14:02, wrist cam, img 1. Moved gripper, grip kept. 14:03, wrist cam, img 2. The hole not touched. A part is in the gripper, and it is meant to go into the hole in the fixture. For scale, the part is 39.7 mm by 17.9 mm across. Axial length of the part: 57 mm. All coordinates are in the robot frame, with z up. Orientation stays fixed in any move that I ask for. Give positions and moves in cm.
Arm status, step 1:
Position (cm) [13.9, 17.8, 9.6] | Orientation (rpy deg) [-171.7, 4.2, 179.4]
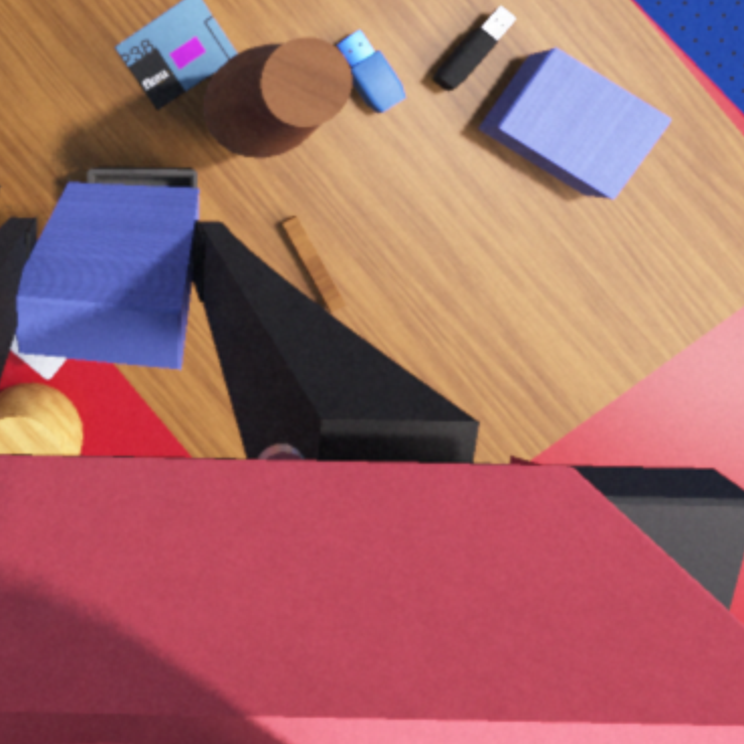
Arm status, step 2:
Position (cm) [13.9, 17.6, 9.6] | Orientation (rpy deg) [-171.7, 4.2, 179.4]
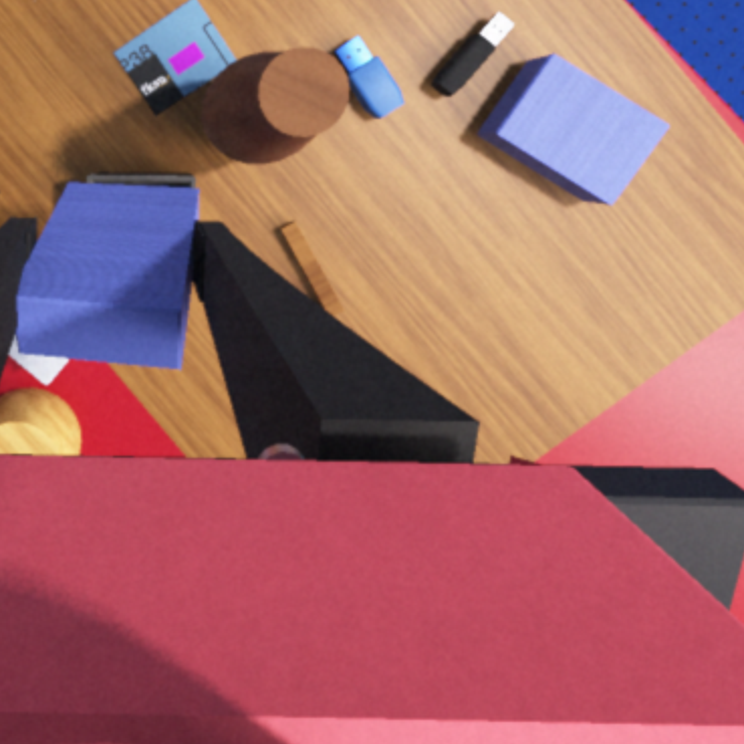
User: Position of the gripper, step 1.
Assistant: [13.9, 17.8, 9.6]
